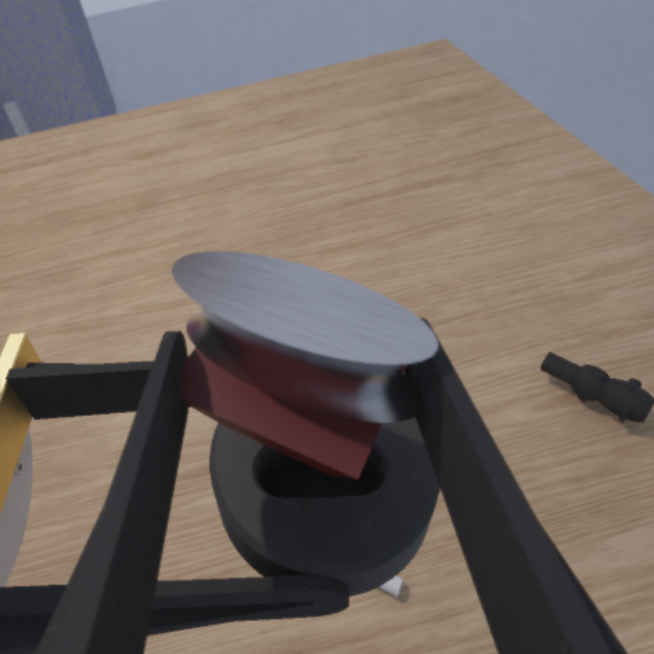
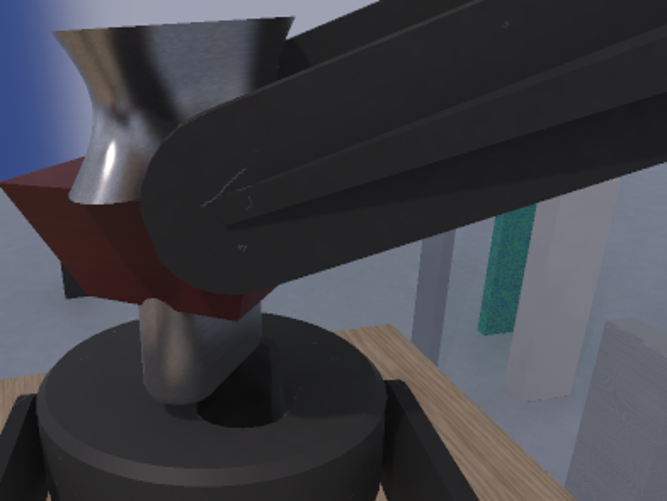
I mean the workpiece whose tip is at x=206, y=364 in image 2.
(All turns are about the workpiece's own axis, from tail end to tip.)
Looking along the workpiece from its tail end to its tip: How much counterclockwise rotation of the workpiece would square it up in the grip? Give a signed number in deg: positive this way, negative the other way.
29.1
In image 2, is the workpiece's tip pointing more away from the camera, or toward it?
Away
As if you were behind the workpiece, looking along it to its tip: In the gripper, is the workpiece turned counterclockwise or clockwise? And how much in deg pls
Clockwise, 29.1°
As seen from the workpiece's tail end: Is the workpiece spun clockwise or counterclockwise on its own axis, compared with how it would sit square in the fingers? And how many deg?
Clockwise, 29.1°
